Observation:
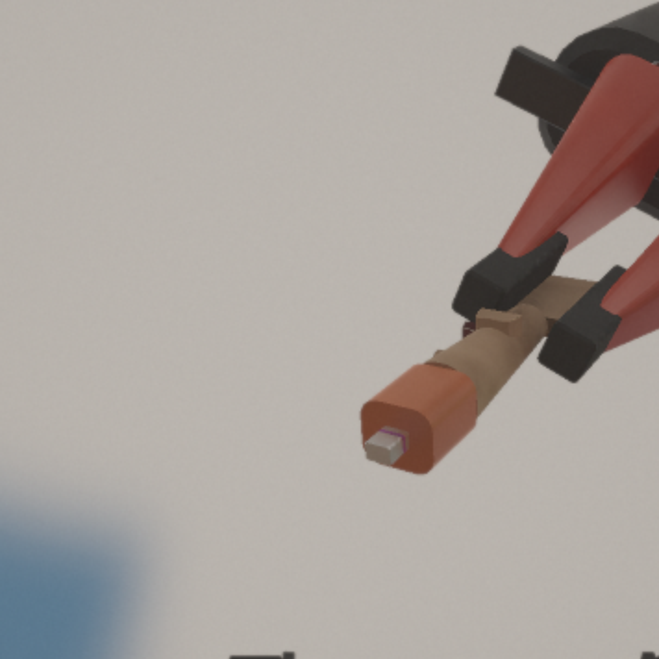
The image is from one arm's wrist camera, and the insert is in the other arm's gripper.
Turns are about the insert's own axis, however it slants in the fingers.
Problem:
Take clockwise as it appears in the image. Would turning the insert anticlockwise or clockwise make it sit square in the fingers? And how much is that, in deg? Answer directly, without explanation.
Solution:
23° clockwise

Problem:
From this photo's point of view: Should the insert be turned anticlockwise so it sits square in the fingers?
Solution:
no

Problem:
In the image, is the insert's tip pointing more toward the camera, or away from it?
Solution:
toward

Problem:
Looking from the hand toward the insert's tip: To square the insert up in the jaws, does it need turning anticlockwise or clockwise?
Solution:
anticlockwise

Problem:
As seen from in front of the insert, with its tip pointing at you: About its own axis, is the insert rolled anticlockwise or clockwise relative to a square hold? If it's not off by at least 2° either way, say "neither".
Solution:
anticlockwise
